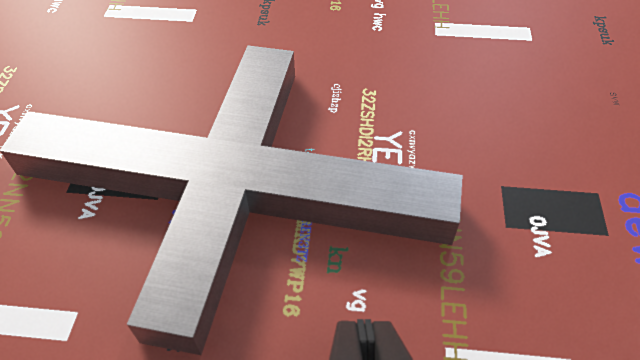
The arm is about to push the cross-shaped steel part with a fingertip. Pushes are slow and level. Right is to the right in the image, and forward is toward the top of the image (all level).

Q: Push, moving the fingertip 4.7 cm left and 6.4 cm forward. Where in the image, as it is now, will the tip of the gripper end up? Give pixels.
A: (221, 160)

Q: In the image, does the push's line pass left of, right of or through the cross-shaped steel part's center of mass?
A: Through it

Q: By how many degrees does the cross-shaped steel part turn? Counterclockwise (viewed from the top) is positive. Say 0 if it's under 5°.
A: 0
